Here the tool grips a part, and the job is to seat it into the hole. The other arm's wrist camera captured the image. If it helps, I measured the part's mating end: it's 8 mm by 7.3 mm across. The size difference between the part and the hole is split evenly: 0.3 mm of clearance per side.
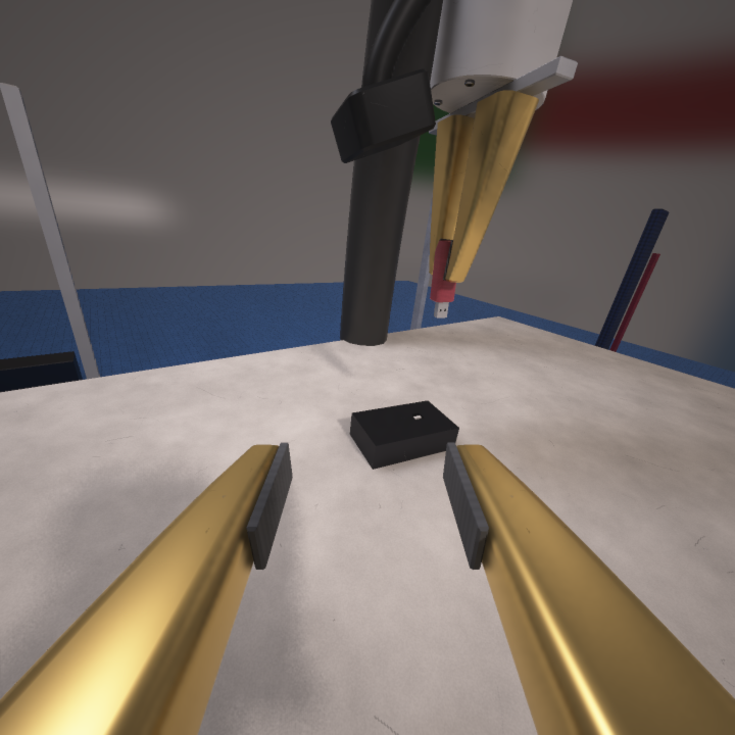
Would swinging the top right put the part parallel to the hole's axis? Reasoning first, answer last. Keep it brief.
Bottom at (439, 316)
50 mm back along its center line: (448, 243)
If it were straight, that would be at (454, 243)
The difference has a component of 5.2 px left
At about 1.54 px/mm, that's 5.2 / 1.54 = 3.4 mm
Its top leans asin(3.4 / 50) = 4° that way, so its bottom points right
Answer: yes

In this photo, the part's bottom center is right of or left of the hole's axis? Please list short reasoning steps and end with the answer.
Bottom at (439, 316), hole at (417, 416)
Gap along the axis ≈ 84.8 mm
Pushed straight in, it lands at (419, 414)
Its miss has a component of 2.3 px right
Scale that way ≈ 1.22 px/mm
Offset = 2.3 / 1.22 = 1.9 mm
Answer: right

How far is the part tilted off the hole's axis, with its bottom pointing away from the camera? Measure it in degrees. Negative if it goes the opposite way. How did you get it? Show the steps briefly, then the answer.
If it were straight, the part would be seen about 76° from end-on
It's seen about 75° from end-on
Its top leans 76 - 75 = 1° toward the camera, so its bottom points away from the camera
Answer: 1

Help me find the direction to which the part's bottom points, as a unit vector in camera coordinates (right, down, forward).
[-0.03, 0.90, 0.43]
